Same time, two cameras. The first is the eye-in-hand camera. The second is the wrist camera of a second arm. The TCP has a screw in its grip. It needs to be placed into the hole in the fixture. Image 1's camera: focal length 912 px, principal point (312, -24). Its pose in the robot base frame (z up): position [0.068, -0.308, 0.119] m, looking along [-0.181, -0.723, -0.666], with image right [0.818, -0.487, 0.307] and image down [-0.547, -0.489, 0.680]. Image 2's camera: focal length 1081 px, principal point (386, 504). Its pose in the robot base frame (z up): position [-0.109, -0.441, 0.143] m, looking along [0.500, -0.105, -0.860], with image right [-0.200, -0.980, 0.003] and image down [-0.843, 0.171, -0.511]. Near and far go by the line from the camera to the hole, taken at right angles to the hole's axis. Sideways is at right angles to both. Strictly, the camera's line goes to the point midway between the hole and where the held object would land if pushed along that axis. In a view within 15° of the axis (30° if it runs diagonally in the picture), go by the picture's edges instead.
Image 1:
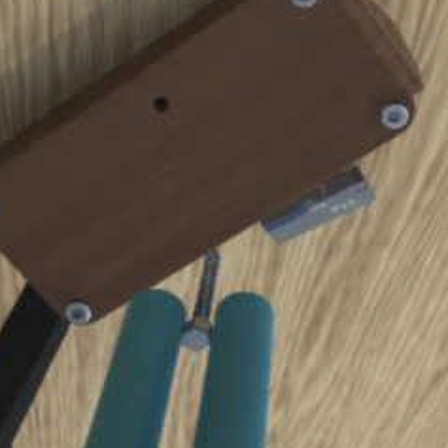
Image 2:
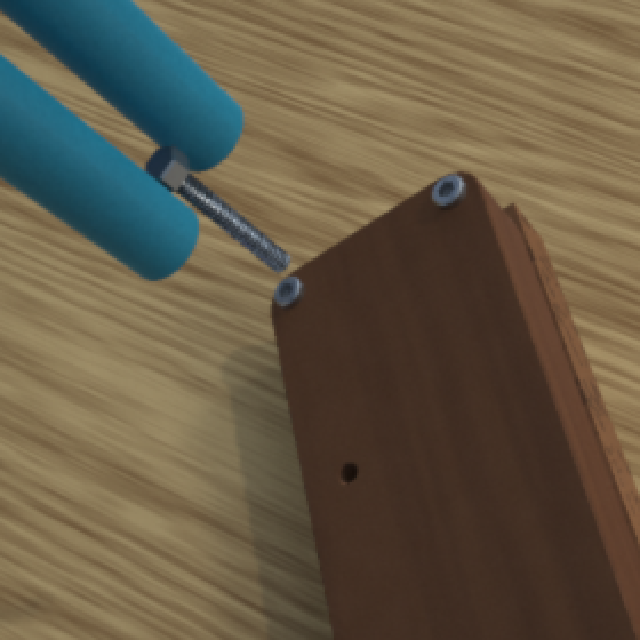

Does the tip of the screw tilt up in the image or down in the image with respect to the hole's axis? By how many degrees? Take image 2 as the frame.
Up, 1°
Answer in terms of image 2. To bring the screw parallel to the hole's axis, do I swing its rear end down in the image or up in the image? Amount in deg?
Up, 1°
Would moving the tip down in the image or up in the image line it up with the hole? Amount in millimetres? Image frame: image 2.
Down, 19.2 mm
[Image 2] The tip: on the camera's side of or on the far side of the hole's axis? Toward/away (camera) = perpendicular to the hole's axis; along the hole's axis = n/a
Camera's side
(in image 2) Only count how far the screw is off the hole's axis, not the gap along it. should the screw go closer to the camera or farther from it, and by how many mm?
farther from the camera, 4.3 mm
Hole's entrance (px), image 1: (160, 105)
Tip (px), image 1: (213, 255)
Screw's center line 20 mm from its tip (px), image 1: (199, 326)
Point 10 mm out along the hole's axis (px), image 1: (152, 125)
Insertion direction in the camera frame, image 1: [0.01, -0.30, 0.95]
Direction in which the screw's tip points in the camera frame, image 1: [0.02, -0.29, 0.96]
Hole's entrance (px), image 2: (347, 472)
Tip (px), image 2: (282, 263)
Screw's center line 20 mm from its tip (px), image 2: (179, 179)
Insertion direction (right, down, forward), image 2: [0.53, 0.34, 0.78]
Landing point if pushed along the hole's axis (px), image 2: (433, 389)
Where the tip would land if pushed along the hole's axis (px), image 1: (233, 150)
